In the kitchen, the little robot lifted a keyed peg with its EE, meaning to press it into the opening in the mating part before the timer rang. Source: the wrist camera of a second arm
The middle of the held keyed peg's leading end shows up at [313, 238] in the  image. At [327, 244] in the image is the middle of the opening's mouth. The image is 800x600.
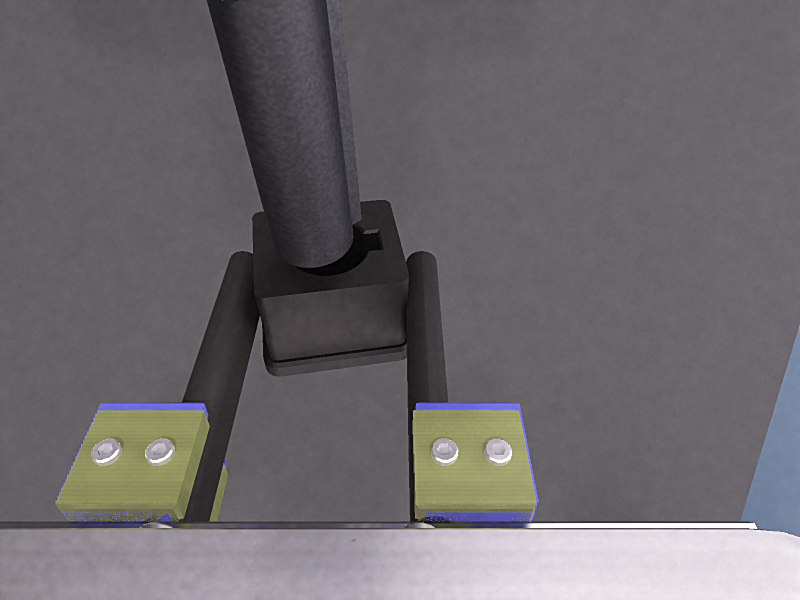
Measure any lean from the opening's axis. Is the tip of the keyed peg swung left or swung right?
It's swung right.

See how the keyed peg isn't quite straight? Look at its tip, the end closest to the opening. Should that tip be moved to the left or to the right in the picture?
Left

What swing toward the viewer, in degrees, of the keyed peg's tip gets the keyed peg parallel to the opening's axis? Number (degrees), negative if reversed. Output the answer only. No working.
1.3

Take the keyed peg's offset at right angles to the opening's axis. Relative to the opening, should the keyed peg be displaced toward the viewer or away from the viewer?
Away from the viewer

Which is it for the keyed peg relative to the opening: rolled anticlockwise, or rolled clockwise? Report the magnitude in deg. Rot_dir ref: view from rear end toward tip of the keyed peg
anticlockwise, 29.3 degrees

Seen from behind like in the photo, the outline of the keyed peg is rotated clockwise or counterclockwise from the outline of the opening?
counterclockwise

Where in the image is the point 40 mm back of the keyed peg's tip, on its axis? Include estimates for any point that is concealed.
[272, 26]

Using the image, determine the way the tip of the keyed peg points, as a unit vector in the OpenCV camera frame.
[0.03, 0.62, 0.78]

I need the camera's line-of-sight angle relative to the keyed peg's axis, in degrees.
46.2 degrees

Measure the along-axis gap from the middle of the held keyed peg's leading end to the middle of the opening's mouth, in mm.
6.5 mm

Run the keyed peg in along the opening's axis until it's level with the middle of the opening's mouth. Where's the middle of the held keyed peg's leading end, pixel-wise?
[316, 262]

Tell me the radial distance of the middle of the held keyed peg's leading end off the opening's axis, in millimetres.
5.3 mm
